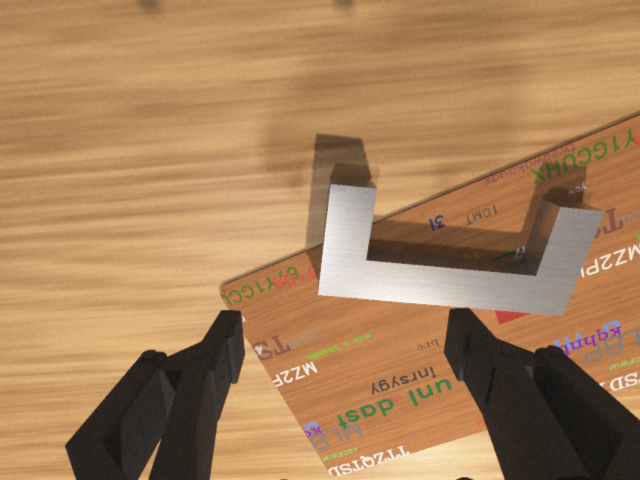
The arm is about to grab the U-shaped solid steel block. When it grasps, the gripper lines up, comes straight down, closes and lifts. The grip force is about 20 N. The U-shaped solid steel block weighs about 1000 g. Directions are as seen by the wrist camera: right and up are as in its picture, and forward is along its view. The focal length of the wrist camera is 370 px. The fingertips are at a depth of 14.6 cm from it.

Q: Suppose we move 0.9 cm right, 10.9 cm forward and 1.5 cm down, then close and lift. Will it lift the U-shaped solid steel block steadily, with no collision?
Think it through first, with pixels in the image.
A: Open fingertips: (288, 314) and (404, 313)
Their height above the table: 0.7 cm
Way in: clear.
Between the pads: nothing. They close 0.5 cm to the side of it.
Answer: No

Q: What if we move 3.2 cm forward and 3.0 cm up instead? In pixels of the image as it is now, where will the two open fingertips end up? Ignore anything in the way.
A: (257, 252) and (423, 251)

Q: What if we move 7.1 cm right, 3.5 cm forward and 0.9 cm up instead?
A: (402, 295) and (566, 294)

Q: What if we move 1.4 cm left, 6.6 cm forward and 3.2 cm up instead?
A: (242, 247) and (382, 246)

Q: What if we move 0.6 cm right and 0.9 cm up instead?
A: (259, 310) and (462, 308)

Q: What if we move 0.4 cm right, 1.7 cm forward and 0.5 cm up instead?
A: (260, 311) and (441, 310)

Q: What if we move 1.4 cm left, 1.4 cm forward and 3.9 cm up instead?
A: (217, 234) and (402, 232)

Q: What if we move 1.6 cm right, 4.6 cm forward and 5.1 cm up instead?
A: (292, 211) and (446, 210)

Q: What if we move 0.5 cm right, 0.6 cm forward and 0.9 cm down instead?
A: (259, 350) and (454, 348)
